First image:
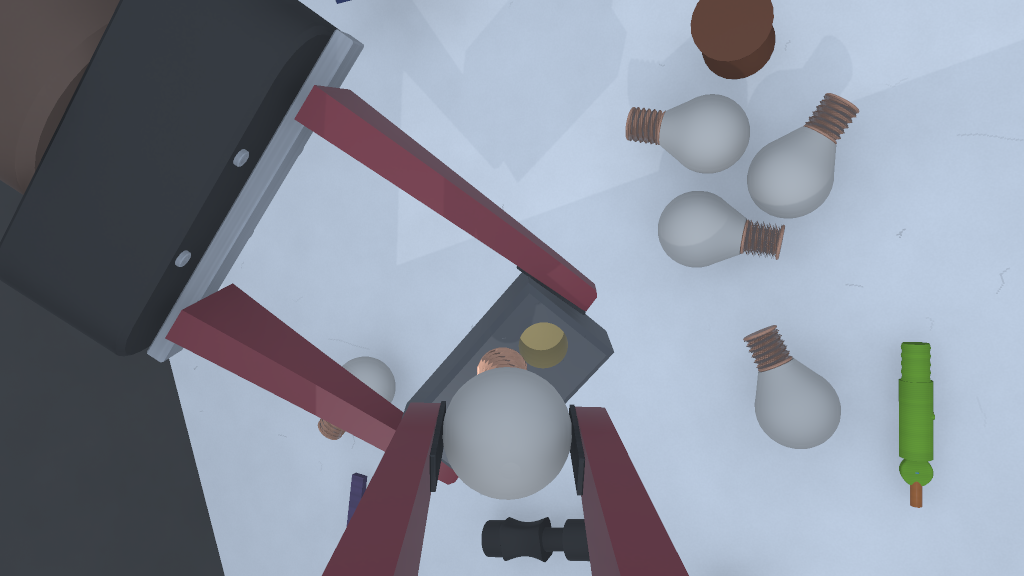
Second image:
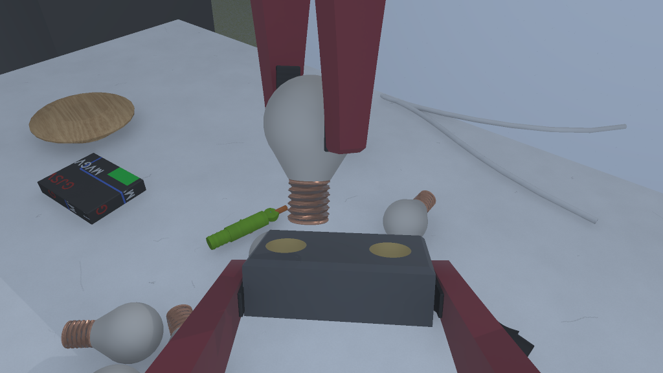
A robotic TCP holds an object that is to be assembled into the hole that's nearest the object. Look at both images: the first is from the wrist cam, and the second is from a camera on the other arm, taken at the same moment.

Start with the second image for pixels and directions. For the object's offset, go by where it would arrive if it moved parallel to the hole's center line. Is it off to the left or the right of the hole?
right
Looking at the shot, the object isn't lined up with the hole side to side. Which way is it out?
Right
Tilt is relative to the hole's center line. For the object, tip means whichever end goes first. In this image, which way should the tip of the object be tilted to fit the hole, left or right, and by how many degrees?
Right, 1.9 degrees
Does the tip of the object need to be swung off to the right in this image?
Yes.
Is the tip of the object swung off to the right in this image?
No.
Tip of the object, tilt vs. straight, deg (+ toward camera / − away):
4.3°
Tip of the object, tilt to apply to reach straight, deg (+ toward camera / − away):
-4.3°
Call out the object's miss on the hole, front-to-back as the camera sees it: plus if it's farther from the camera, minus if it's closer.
-9.4 mm
